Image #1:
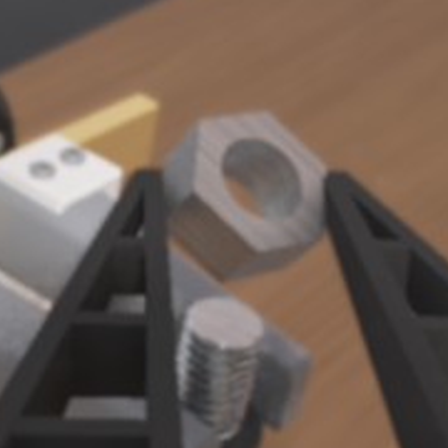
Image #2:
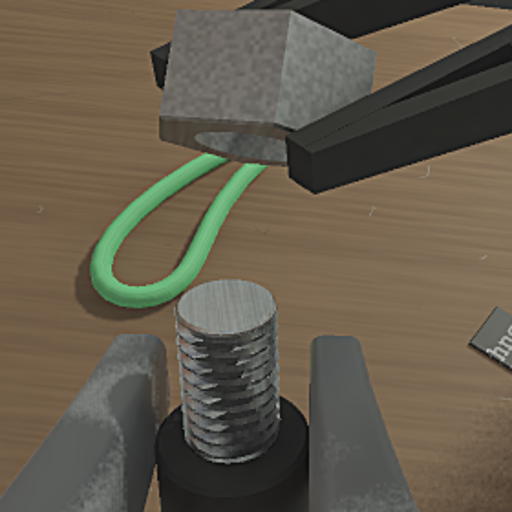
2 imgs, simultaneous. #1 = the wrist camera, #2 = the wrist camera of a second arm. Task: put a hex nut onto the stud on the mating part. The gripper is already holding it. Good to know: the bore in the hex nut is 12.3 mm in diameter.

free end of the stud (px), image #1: (225, 321)
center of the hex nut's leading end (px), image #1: (224, 214)
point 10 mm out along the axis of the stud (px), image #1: (239, 265)
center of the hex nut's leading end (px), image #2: (255, 147)
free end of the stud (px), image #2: (226, 303)
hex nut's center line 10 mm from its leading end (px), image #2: (269, 51)
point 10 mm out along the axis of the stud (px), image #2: (221, 223)
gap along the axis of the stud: 19.3 mm
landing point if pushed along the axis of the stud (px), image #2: (260, 313)
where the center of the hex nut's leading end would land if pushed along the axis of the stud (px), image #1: (198, 325)
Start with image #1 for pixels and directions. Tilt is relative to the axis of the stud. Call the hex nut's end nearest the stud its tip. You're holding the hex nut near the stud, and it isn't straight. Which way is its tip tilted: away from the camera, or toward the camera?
away
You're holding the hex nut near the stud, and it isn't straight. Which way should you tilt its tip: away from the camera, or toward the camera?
toward
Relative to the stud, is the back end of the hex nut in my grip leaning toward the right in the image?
Yes
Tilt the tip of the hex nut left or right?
Right
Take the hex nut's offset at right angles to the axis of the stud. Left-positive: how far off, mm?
3.7 mm
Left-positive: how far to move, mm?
-3.7 mm
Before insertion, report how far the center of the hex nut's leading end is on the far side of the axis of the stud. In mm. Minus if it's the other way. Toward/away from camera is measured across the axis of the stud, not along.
-2.6
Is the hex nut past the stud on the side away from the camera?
No
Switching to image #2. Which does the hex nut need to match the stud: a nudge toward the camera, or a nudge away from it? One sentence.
It needs a nudge away from the camera.
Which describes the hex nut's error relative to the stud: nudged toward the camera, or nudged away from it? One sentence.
It's nudged toward the camera.
